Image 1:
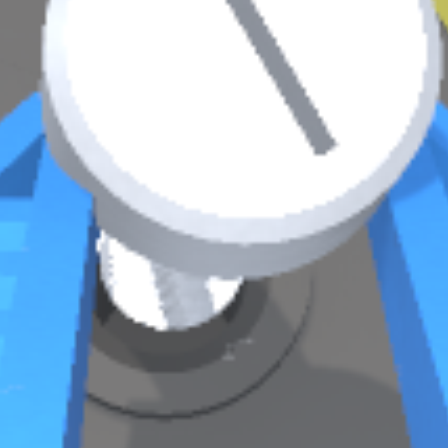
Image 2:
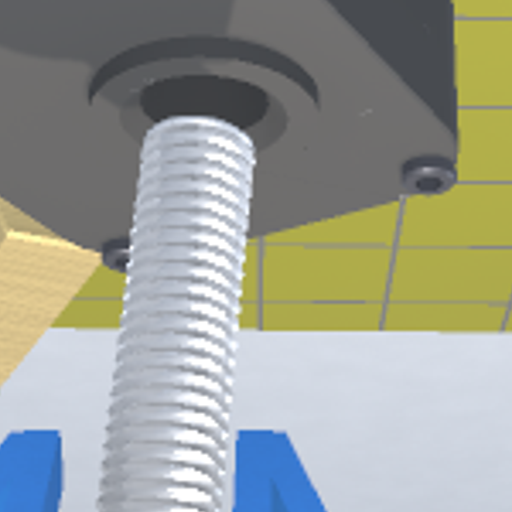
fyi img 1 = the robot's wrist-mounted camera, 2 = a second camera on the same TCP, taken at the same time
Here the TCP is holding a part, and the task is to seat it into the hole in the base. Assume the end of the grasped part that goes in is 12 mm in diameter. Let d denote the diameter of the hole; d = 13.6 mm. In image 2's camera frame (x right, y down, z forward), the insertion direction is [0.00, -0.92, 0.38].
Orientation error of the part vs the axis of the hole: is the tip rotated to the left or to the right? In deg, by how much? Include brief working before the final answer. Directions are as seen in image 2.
Tip at (199, 144)
30 mm back along its center line: (170, 407)
If it were straight, that would be at (193, 413)
The difference has a component of 23.7 px to the left
At about 10.31 px/mm, that's 23.7 / 10.31 = 2.3 mm
Its rear end leans asin(2.3 / 30) = 4° that way, so its tip points to the right
Final answer: right, 4 degrees
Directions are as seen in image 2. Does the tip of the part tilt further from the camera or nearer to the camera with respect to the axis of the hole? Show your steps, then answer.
Tip at (199, 144)
30 mm back along its center line: (170, 407)
If it were straight, that would be at (193, 413)
The difference has a component of 5.0 px nearer to the camera
At about 3.73 px/mm, that's 5.0 / 3.73 = 1.3 mm
Its rear end leans asin(1.3 / 30) = 2° that way, so its tip points further from the camera
Final answer: further
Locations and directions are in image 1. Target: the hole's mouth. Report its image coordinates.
(165, 268)
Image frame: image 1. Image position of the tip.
(170, 260)
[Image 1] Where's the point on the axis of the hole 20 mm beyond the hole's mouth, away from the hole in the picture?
(165, 198)
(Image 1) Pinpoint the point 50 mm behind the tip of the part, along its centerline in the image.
(231, 83)
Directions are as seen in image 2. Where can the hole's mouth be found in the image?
(204, 119)
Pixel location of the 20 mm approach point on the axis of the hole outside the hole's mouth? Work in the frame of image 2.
(200, 293)
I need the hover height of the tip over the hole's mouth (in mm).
3.0 mm
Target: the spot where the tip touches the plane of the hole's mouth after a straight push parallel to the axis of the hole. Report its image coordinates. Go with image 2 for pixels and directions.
(200, 119)
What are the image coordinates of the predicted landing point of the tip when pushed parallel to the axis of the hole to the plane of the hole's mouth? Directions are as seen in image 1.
(170, 269)
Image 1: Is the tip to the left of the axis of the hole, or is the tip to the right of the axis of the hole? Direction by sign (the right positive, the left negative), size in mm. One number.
0.4
